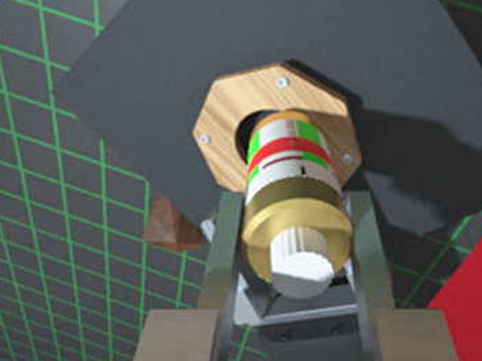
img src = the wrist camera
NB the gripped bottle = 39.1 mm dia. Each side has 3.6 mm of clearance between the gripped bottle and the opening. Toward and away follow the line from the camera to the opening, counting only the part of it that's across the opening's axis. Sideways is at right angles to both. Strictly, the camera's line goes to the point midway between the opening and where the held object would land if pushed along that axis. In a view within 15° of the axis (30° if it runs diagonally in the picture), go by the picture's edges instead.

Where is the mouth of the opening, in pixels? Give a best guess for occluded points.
(273, 146)

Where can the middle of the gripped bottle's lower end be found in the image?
(287, 144)

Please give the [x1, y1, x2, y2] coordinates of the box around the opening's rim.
[234, 109, 314, 179]

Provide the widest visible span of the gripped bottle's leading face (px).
66 px

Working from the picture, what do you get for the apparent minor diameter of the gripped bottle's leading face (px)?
59 px

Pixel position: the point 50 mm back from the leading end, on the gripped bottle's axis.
(293, 198)

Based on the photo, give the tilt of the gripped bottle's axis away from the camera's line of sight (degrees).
26.8°

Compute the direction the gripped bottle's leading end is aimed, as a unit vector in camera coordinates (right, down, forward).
[-0.07, -0.44, 0.90]

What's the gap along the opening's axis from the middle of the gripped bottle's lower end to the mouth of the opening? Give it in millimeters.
7 mm

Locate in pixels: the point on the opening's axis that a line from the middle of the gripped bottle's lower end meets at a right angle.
(270, 153)

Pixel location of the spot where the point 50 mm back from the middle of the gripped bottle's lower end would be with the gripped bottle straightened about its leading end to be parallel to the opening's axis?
(260, 206)

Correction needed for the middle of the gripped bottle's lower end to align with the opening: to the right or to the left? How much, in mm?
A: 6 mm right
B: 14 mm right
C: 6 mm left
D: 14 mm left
C

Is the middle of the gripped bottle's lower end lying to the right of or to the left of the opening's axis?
Right

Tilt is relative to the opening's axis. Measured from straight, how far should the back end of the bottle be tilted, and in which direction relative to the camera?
11.4°, away from the camera

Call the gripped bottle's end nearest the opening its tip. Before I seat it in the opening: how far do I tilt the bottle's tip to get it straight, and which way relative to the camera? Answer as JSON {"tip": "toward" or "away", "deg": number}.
{"tip": "toward", "deg": 11.4}

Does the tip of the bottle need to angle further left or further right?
Further right

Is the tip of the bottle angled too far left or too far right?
Too far left

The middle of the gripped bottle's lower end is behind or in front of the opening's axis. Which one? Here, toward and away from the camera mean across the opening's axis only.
In front

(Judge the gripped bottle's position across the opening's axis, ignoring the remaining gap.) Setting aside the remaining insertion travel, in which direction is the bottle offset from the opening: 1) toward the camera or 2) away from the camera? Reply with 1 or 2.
1
